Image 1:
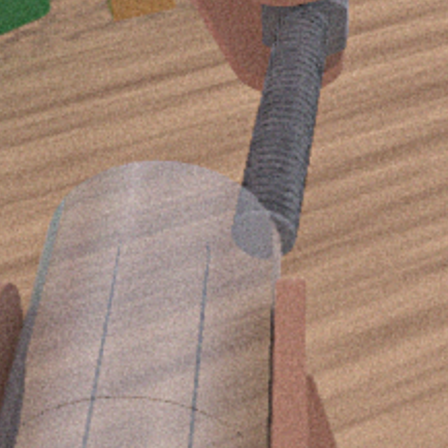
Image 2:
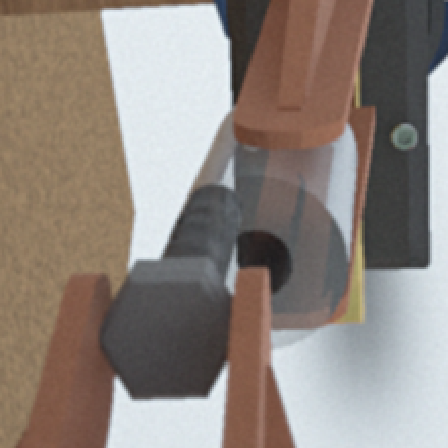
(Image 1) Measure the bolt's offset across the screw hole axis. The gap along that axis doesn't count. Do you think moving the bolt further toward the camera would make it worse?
No
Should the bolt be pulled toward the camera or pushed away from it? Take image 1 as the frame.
pulled
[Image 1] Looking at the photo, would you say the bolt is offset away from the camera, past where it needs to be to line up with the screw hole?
Yes
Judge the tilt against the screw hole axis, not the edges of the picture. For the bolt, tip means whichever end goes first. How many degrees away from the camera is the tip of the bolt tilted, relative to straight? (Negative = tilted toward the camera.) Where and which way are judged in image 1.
4°
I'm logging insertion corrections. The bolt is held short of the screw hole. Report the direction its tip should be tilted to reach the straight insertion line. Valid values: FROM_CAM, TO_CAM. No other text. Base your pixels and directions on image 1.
TO_CAM
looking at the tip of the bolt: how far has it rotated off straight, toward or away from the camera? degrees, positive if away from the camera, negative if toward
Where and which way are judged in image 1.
+4°
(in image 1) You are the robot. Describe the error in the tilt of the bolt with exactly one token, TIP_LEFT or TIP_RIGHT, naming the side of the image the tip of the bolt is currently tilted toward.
TIP_LEFT
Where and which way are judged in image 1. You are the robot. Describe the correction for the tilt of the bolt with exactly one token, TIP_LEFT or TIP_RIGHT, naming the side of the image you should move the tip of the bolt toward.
TIP_RIGHT
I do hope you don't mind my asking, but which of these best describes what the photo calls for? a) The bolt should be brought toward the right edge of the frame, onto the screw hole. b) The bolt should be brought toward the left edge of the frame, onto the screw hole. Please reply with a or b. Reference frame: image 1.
b
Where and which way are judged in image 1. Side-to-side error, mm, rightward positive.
8 mm
